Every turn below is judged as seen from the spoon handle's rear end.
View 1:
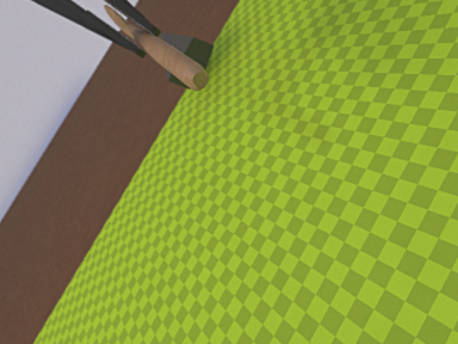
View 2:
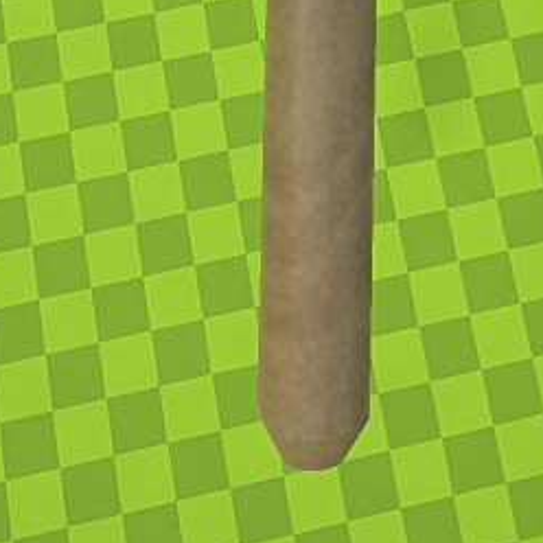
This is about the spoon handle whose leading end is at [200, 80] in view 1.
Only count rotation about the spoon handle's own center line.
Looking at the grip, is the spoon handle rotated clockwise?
No
